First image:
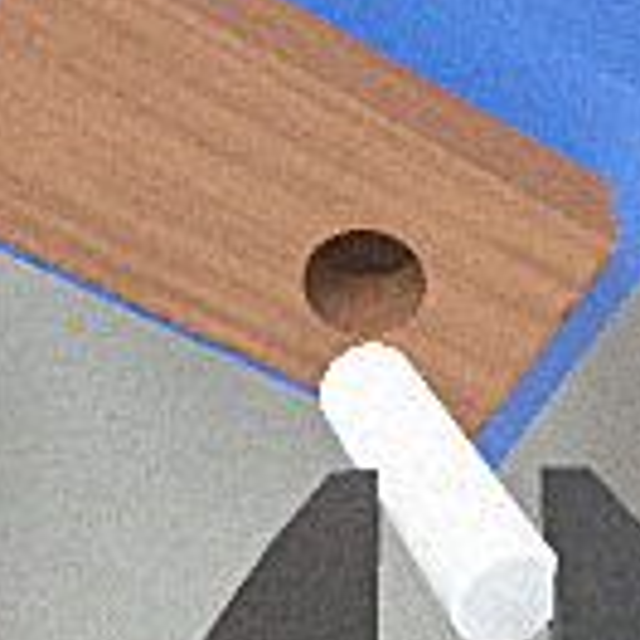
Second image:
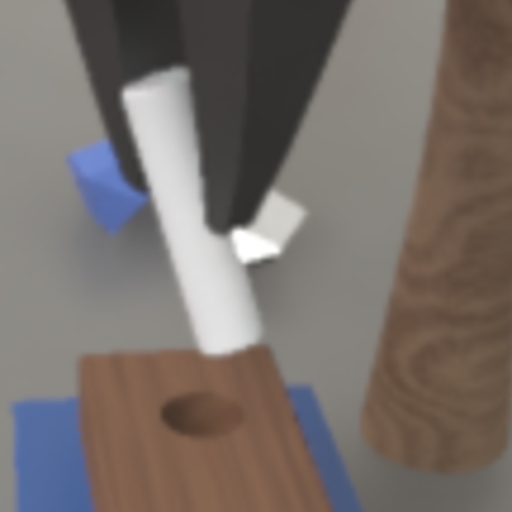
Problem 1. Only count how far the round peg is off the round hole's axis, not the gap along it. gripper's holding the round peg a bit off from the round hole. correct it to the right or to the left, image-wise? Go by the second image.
to the left

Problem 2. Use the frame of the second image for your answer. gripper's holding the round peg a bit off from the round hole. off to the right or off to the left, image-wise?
to the right

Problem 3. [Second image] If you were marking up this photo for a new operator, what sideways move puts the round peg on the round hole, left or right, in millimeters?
Left, 3.2 mm

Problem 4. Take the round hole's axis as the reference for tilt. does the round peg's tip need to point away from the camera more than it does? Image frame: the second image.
yes

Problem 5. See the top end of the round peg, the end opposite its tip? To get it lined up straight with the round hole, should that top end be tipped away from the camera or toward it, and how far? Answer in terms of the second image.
Toward the camera, 9 degrees.

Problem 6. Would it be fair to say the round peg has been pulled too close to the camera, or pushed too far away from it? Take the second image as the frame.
pushed

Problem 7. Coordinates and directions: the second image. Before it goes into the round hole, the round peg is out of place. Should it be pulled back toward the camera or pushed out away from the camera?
Pulled back

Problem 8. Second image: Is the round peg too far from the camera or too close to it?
Too far from the camera, by 3.3 mm.

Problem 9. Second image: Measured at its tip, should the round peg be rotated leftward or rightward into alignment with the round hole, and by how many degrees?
Leftward, 19°

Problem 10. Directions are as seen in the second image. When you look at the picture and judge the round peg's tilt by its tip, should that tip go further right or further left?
The tip should go further left.
